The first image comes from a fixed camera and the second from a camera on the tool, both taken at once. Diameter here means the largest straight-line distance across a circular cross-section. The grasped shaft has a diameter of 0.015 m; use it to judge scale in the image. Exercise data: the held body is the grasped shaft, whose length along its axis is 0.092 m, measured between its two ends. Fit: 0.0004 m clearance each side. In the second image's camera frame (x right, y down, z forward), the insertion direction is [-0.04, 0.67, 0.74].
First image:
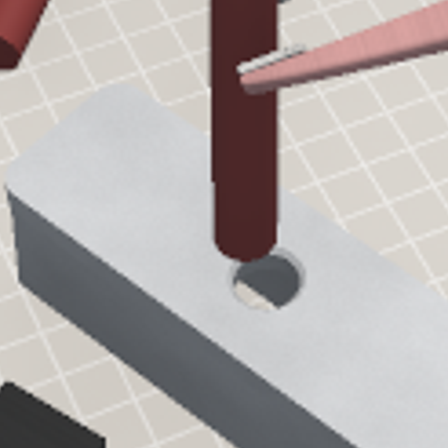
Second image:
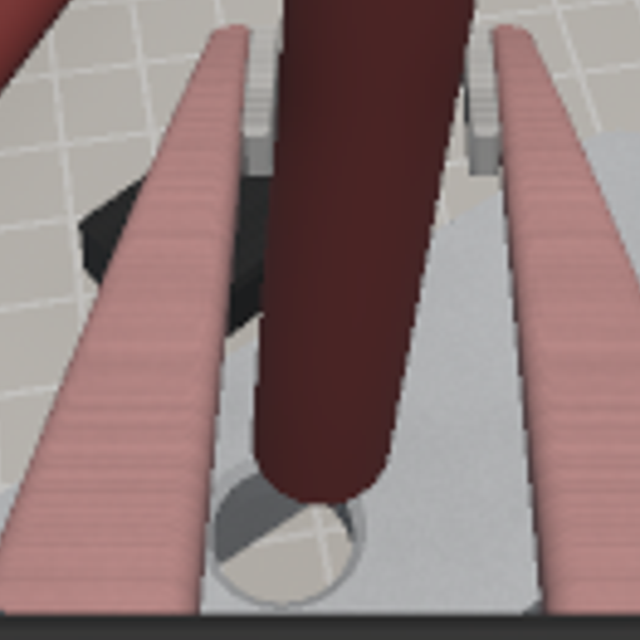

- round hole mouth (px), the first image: [267, 277]
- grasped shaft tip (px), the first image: [245, 236]
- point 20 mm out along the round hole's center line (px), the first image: [267, 225]
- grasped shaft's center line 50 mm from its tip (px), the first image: [244, 89]
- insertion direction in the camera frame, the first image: [-0.04, 0.74, 0.68]
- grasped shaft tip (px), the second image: [321, 439]
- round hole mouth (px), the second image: [282, 527]
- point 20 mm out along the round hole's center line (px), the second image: [283, 441]
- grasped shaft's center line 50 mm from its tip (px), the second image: [356, 173]
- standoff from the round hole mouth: 12 mm
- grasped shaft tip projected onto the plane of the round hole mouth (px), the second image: [319, 492]
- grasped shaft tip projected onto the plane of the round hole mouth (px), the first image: [245, 267]
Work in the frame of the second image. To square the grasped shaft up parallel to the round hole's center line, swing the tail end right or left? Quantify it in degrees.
left, 2°
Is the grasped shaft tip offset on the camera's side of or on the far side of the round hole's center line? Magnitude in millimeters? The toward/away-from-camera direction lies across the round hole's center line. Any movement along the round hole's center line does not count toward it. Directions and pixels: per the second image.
far side, 4 mm
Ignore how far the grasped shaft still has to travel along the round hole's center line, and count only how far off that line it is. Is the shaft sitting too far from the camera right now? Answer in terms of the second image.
Yes
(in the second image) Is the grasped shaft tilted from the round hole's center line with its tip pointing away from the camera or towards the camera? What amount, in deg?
0°
